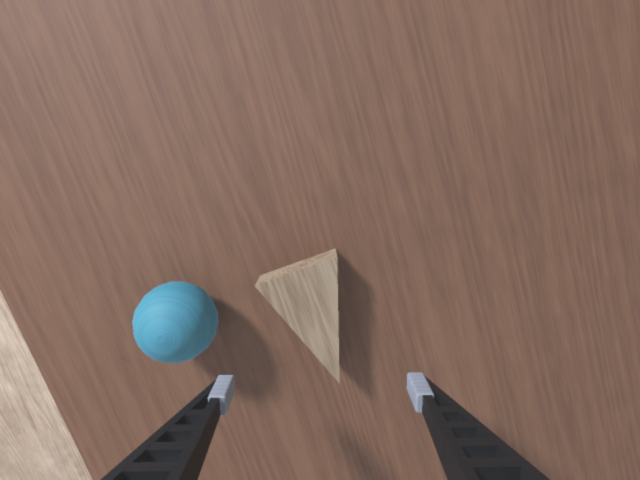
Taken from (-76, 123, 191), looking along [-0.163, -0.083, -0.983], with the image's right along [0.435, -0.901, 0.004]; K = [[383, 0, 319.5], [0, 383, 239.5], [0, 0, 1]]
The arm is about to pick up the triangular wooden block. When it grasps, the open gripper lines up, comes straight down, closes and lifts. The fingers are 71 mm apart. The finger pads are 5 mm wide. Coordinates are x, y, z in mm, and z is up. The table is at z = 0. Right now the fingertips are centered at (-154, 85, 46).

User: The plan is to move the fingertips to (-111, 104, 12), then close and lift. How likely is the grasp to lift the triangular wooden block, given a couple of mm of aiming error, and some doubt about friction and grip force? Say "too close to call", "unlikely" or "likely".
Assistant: too close to call

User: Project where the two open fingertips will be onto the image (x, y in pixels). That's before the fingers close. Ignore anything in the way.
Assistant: (249, 254) and (397, 252)

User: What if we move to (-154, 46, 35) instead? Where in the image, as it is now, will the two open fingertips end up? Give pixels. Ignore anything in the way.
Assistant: (318, 402) and (475, 400)

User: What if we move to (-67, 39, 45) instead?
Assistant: (432, 244) and (613, 241)
